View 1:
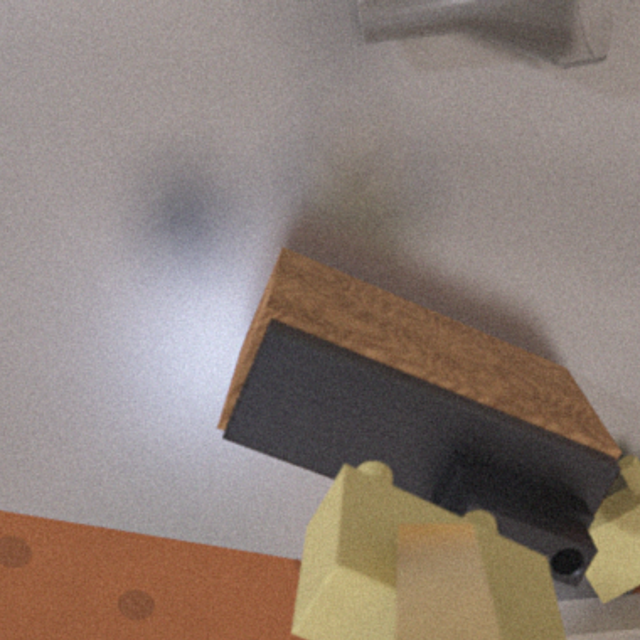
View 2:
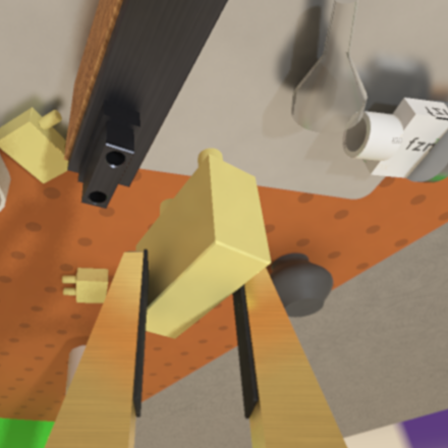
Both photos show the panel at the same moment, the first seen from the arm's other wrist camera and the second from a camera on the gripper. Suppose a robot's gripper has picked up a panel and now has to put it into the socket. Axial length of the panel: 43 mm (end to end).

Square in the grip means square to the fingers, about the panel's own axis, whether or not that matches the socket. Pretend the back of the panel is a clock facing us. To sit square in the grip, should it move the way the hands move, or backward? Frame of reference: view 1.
It should move backward, 29°.
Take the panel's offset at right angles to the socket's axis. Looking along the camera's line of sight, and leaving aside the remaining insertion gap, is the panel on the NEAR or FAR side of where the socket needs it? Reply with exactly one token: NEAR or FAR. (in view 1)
NEAR
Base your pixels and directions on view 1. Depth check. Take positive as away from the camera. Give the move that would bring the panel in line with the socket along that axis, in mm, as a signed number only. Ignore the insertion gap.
+35.5
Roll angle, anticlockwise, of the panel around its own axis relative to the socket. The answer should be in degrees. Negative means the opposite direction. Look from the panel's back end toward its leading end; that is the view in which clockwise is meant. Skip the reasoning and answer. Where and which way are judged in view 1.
-5
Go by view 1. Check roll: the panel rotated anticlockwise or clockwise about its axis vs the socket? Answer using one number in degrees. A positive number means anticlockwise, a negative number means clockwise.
-5
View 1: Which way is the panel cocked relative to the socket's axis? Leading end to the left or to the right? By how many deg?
4° right
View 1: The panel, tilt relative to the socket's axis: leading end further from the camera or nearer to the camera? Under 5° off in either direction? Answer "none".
none
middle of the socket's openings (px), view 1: [525, 547]
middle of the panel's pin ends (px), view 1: [426, 500]
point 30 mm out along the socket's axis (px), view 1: [551, 622]
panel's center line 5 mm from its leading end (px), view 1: [427, 515]
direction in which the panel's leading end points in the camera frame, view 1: [-0.05, -0.46, 0.89]
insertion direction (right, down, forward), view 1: [-0.10, -0.38, 0.92]
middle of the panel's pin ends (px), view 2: [189, 182]
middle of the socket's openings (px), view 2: [106, 179]
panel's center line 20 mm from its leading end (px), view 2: [190, 230]
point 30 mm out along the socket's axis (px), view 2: [103, 238]
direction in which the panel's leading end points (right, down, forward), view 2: [0.01, -0.76, 0.65]
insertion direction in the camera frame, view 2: [-0.08, -0.79, 0.60]
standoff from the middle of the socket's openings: 30.3 mm
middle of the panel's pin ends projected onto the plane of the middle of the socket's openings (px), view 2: [181, 122]
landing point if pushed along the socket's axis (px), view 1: [414, 436]
